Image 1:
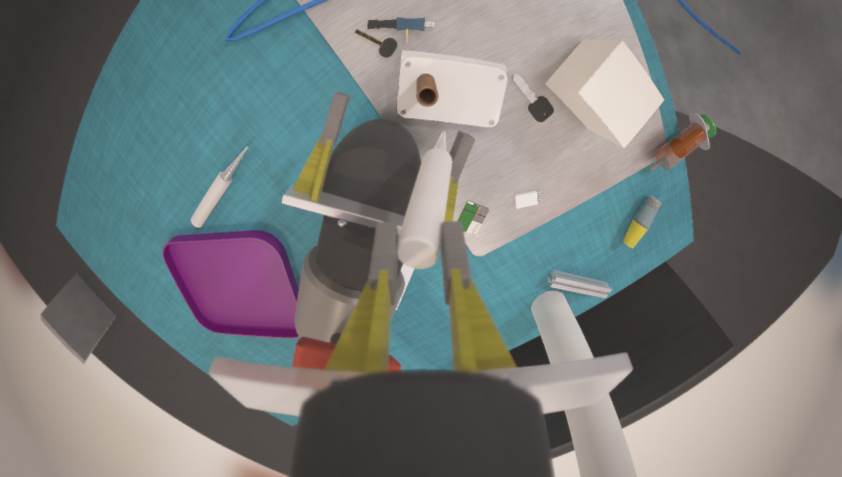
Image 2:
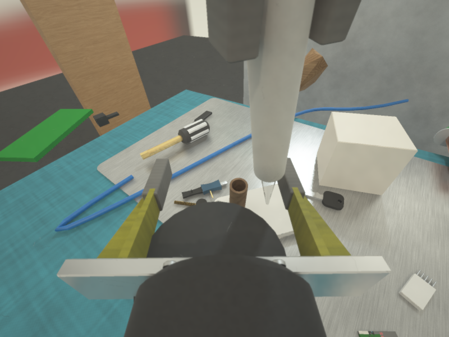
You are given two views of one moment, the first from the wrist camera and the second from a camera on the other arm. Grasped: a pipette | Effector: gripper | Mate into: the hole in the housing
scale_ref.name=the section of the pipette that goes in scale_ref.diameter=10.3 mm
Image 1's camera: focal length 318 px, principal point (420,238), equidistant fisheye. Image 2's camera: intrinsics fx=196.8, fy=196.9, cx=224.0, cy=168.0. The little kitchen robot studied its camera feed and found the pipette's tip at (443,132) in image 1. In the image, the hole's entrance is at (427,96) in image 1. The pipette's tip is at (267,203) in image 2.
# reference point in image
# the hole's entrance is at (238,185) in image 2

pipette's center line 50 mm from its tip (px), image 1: (436,166)
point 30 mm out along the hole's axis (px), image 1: (428,109)
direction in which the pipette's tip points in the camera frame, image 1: [0.14, -0.65, 0.75]
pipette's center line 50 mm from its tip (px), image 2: (269,162)
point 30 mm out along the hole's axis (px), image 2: (240,160)
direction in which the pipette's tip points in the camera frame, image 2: [0.16, 0.56, 0.82]
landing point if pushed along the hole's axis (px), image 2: (266,206)
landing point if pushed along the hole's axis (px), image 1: (443,130)
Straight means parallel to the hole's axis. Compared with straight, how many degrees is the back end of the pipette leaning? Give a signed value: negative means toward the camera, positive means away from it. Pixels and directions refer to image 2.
-5°
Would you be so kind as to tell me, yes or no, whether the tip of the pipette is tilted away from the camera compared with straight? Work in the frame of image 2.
Yes
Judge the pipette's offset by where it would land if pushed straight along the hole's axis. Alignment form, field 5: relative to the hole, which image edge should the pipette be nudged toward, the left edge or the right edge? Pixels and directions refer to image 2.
Left edge
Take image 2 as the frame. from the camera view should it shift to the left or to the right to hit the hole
to the left
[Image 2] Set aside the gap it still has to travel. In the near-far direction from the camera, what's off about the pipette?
It's too near the camera.
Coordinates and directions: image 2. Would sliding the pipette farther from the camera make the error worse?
No
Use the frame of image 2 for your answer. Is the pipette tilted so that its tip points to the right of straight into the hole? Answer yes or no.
yes
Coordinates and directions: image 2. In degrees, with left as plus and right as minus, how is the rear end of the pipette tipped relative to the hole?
+7°
